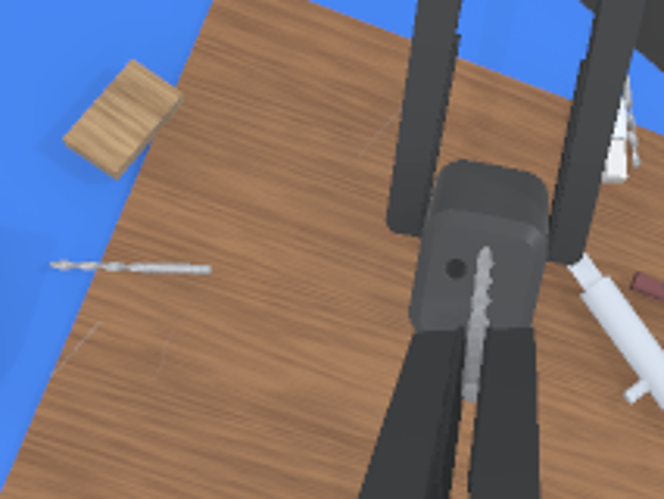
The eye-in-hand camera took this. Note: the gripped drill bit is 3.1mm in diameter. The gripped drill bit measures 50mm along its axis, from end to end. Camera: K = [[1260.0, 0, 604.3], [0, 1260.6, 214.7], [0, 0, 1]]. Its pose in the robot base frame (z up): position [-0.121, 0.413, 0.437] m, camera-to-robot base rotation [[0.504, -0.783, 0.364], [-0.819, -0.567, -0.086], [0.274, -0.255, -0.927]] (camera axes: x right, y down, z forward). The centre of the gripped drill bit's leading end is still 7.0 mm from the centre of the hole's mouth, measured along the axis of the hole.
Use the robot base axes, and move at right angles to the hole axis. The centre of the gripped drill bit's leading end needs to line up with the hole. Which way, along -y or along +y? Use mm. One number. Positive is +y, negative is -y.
1.7

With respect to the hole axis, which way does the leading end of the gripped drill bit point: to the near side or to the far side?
Far side

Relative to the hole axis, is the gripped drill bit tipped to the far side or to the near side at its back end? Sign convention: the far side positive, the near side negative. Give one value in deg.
-2

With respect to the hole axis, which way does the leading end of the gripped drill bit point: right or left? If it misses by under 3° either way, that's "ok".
ok

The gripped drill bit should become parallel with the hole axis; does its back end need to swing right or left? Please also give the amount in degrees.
0°

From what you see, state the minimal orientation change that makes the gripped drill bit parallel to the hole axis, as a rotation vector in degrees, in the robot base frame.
[1, -2, 0]

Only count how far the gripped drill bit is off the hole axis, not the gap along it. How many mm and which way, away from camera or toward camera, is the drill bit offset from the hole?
7.4 mm toward the camera.

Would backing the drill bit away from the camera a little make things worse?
No

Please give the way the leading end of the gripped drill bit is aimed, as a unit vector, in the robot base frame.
[0.60, 0.17, -0.78]

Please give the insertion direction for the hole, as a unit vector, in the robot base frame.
[0.63, 0.17, -0.76]

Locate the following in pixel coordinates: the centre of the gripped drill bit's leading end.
(486, 254)

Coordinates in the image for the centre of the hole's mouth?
(455, 269)

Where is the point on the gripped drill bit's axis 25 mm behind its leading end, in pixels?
(480, 316)

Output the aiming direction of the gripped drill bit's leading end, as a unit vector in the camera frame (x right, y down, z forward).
[-0.04, -0.37, 0.93]

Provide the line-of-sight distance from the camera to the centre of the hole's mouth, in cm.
23.7 cm

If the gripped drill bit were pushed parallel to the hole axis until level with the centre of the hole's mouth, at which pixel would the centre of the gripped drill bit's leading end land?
(488, 238)

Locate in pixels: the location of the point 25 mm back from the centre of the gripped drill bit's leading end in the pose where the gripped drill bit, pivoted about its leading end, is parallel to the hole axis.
(478, 320)
